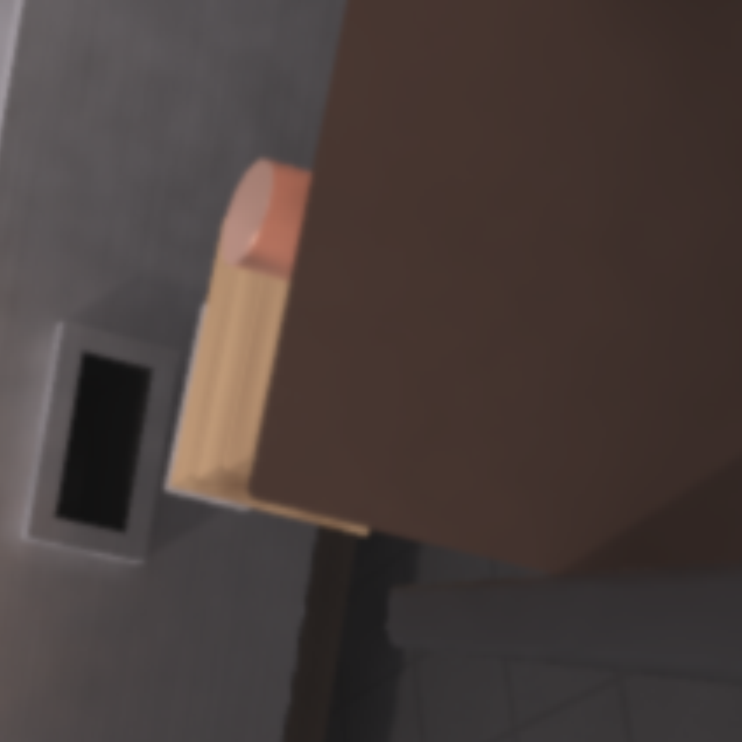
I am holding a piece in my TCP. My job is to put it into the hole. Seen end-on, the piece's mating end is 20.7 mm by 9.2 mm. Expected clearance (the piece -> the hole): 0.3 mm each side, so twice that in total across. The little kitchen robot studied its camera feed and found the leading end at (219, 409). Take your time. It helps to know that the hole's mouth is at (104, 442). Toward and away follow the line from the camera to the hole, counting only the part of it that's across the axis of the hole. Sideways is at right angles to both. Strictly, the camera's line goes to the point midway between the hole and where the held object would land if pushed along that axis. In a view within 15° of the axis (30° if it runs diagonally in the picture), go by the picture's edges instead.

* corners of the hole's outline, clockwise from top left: (82, 350), (153, 368), (126, 533), (54, 517)
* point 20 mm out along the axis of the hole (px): (176, 412)
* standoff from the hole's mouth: 23.2 mm
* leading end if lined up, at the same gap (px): (189, 406)
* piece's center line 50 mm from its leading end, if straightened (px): (538, 283)
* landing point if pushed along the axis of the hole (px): (130, 444)
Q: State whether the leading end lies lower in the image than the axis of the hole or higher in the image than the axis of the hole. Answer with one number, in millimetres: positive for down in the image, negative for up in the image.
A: 1.5
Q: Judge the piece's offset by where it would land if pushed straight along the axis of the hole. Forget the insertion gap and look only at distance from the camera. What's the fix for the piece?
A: Move it toward the camera.
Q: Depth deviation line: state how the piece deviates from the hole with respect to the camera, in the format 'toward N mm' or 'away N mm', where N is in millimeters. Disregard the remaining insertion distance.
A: away 3.3 mm
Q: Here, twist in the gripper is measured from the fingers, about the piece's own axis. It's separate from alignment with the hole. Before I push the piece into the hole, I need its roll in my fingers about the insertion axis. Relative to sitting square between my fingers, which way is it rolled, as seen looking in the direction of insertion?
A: Clockwise
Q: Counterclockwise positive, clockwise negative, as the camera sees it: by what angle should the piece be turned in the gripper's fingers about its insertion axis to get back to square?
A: 8°
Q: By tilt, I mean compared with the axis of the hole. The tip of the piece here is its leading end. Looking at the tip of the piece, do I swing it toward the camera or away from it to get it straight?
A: Toward
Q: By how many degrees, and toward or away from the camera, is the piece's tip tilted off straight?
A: 4 degrees, away from the camera.
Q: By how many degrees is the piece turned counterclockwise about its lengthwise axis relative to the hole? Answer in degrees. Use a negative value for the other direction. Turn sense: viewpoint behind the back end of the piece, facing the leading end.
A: -1
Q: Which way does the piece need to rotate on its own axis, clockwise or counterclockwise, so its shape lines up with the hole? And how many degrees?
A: counterclockwise, 1°
